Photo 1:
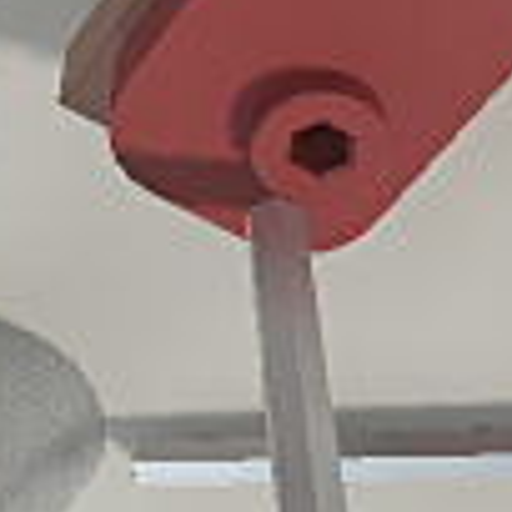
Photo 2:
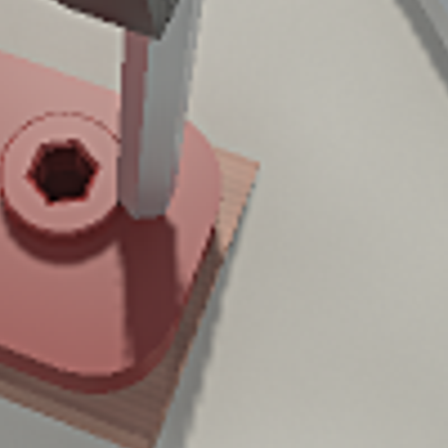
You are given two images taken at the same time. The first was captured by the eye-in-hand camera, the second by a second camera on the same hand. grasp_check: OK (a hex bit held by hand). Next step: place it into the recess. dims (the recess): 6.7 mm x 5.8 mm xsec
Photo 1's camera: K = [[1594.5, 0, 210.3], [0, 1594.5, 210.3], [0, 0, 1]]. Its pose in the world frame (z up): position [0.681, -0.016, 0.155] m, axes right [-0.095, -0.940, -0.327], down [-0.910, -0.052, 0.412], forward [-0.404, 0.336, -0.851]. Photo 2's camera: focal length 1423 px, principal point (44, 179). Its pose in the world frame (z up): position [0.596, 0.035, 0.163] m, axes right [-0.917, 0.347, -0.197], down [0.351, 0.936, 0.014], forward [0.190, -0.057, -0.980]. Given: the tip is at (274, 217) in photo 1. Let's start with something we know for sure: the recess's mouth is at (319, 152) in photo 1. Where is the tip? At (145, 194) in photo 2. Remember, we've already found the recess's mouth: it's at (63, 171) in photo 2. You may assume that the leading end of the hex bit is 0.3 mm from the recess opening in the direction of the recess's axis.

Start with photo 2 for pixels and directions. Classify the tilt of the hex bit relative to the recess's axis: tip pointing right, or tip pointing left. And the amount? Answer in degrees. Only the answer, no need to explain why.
Left, 2°
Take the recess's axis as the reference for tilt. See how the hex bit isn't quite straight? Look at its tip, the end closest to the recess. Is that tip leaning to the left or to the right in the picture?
Left
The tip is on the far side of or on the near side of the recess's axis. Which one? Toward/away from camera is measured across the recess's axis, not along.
Near side
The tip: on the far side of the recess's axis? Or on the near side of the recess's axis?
Near side
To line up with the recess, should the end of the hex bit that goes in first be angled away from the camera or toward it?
away
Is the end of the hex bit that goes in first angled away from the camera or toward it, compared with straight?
toward
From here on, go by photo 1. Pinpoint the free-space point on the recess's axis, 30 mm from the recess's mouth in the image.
(337, 370)
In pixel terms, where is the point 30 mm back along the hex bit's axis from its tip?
(302, 447)
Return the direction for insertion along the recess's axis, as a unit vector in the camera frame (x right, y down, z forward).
[0.00, -0.62, 0.78]
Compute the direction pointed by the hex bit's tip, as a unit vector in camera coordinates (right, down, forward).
[-0.05, -0.65, 0.76]
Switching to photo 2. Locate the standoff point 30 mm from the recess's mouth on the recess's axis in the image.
(48, 45)
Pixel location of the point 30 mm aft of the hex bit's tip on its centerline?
(159, 51)
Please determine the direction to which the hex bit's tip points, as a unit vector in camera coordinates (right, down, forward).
[0.03, 0.40, 0.91]
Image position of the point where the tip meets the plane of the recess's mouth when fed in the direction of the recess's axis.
(145, 195)
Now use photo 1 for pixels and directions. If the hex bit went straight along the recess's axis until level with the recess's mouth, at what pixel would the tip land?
(274, 215)
